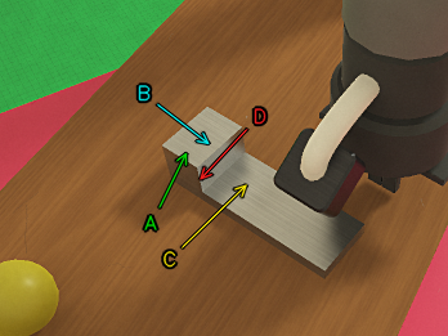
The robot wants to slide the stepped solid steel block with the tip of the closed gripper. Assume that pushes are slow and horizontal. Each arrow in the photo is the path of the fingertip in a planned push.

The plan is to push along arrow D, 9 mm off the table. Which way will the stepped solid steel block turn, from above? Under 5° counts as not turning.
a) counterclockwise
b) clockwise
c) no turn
a
